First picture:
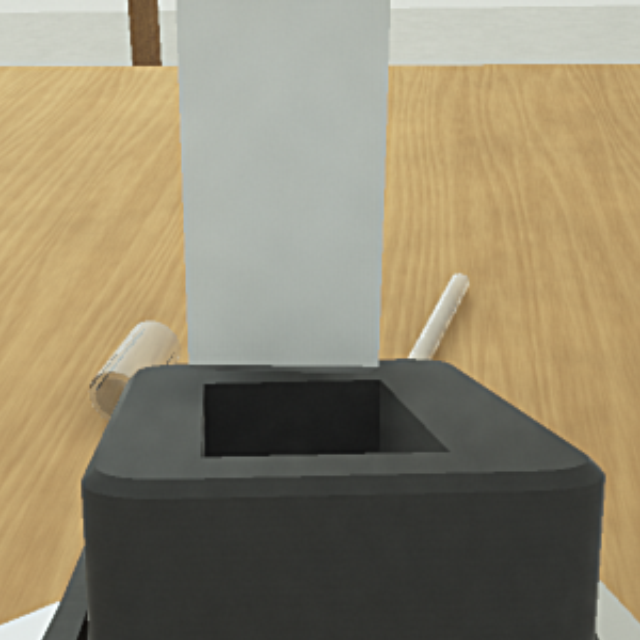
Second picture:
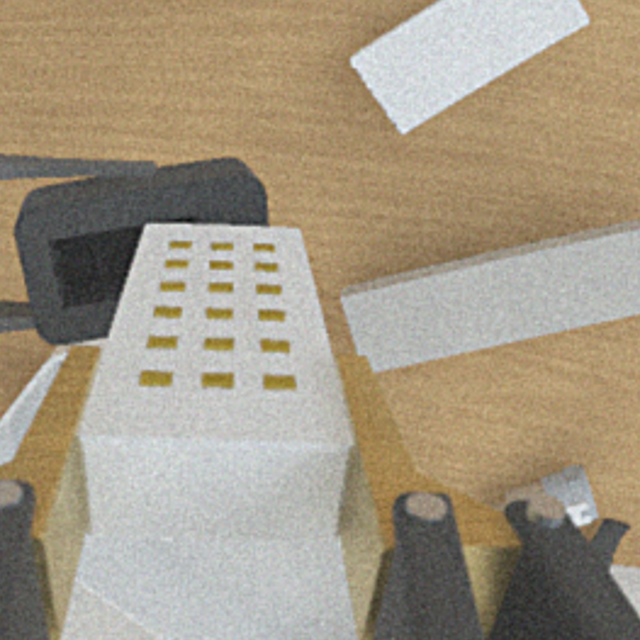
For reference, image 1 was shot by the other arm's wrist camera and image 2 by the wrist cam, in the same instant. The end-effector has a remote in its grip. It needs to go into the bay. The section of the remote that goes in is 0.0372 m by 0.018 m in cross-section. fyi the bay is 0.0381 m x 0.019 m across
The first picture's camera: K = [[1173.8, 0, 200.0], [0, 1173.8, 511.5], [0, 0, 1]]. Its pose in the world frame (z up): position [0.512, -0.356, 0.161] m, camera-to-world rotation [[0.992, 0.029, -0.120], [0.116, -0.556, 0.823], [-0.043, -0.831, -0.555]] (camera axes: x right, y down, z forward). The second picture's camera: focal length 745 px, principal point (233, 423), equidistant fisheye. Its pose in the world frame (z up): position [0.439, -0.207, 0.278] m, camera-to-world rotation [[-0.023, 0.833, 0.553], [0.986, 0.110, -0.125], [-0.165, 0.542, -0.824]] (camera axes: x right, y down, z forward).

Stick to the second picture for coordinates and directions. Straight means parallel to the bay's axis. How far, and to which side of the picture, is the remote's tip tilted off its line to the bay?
9° to the right
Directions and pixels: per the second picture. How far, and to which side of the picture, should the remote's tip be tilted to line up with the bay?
9° to the left
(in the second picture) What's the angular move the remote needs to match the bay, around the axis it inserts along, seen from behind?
8 degrees counterclockwise
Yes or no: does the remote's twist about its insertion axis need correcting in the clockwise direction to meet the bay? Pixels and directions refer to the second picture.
No
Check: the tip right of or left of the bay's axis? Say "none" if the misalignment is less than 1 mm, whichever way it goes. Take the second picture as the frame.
Right
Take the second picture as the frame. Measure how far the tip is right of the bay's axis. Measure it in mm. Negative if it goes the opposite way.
22.7
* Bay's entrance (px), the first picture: (305, 411)
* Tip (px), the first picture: (295, 322)
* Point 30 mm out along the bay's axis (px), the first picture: (304, 65)
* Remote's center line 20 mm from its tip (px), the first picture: (295, 132)
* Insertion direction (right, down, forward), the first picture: [0.02, 0.97, 0.25]
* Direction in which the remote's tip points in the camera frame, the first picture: [0.03, 0.91, 0.41]
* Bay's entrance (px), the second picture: (128, 262)
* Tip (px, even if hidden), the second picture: (221, 258)
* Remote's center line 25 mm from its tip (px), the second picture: (220, 298)
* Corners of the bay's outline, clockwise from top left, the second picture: (47, 240), (198, 215), (207, 284), (62, 309)
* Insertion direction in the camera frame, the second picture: [-0.17, -0.53, 0.83]
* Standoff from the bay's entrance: 5.9 mm
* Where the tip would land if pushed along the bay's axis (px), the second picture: (218, 251)
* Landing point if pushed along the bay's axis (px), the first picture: (295, 376)
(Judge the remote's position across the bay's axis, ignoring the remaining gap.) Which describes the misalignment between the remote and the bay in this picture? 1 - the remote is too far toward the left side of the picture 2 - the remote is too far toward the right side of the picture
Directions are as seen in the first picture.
1
